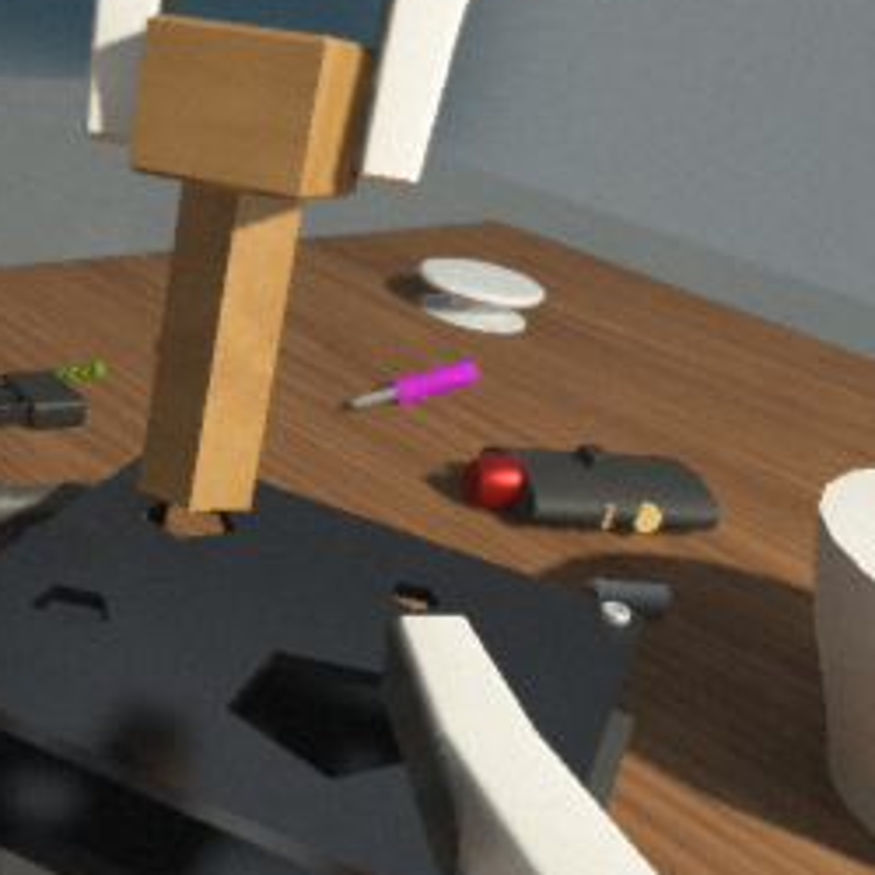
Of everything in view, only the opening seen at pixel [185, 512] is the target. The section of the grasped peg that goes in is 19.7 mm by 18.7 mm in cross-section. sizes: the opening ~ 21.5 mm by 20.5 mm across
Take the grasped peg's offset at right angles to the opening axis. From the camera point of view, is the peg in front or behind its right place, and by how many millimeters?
In front, 45.1 mm
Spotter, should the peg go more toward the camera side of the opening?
No
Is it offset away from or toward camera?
Toward
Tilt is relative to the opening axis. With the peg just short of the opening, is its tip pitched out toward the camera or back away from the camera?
Out toward the camera
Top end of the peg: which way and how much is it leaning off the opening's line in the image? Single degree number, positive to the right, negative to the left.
-1.7°
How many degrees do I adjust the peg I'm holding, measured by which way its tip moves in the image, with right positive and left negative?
-1.7°
